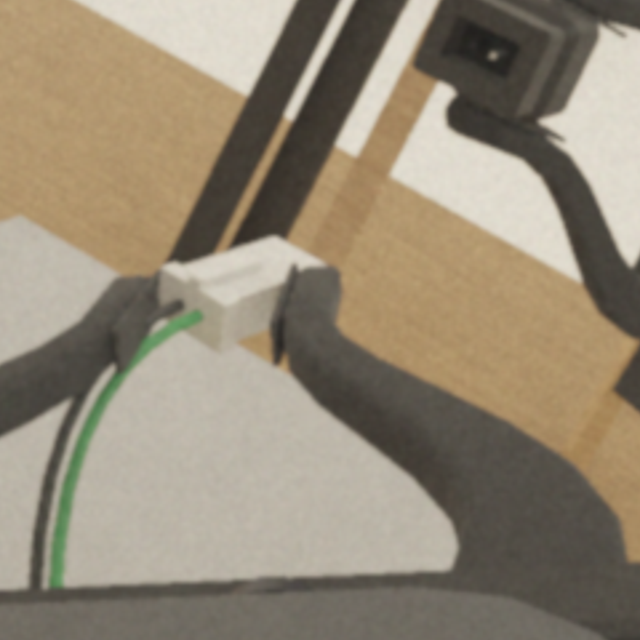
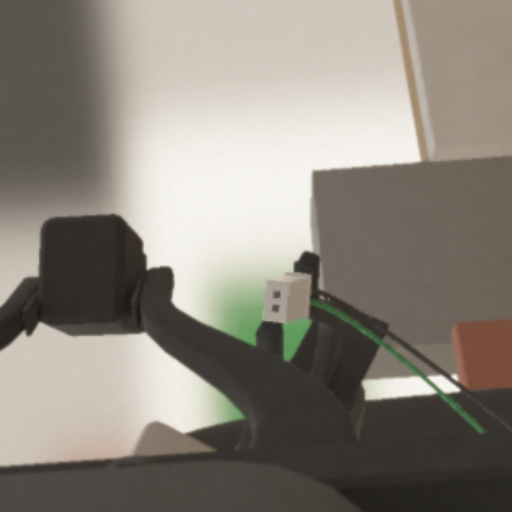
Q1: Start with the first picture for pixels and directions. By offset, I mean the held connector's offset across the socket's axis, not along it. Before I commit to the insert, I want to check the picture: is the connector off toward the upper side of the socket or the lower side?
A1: It's off toward the lower side in the picture.
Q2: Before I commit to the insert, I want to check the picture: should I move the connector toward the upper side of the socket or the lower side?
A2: Move it toward the upper side in the picture.
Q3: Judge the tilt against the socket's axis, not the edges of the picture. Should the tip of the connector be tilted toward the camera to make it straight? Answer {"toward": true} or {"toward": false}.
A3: {"toward": false}
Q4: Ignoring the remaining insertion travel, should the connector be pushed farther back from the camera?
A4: No.
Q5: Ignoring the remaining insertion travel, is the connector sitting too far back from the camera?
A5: Yes.
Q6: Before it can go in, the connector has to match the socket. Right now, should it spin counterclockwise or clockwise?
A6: clockwise
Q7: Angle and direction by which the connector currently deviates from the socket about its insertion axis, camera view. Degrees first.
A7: 10° counterclockwise
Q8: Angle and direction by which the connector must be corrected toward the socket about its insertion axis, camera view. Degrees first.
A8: 10° clockwise
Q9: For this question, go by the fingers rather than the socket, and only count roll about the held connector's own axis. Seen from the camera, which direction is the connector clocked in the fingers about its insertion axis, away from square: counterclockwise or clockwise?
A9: clockwise
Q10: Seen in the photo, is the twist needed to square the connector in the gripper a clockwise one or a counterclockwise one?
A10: It's a counterclockwise twist.
